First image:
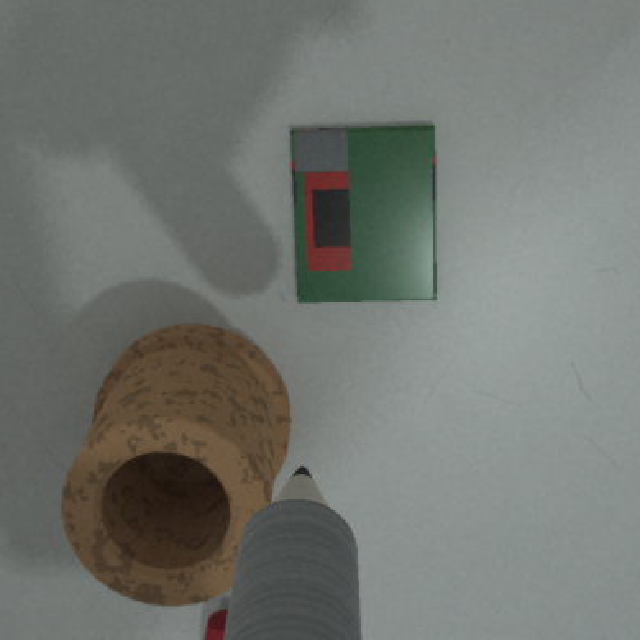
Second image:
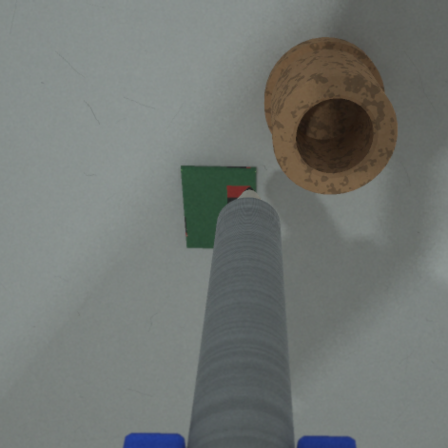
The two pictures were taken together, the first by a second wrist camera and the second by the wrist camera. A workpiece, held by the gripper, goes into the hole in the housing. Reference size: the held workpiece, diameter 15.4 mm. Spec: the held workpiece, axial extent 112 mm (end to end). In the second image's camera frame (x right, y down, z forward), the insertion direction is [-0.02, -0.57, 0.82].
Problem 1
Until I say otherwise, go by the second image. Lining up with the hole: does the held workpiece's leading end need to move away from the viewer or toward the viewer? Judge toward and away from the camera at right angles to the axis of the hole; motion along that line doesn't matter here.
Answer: toward

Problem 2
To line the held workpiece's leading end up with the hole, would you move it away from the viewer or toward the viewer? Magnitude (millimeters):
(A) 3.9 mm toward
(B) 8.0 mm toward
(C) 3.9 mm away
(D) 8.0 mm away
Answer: B
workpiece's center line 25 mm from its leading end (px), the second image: [248, 237]
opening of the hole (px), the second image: [335, 138]

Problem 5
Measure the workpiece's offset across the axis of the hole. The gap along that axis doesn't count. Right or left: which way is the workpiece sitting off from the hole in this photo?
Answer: left

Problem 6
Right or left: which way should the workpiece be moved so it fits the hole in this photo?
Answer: right
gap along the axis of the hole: 7.4 mm
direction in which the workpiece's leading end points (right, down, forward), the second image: [-0.02, -0.57, 0.82]
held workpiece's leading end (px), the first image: [302, 470]
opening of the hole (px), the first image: [164, 515]
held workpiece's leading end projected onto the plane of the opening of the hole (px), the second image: [250, 177]
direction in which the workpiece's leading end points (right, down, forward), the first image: [0.05, -0.20, 0.98]
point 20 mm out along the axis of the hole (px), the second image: [344, 169]
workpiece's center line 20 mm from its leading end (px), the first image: [297, 554]
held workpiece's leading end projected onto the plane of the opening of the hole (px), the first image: [303, 445]
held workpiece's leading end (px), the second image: [249, 189]

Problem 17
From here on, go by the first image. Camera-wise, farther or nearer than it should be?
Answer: Nearer

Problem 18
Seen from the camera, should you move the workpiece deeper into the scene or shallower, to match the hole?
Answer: Deeper
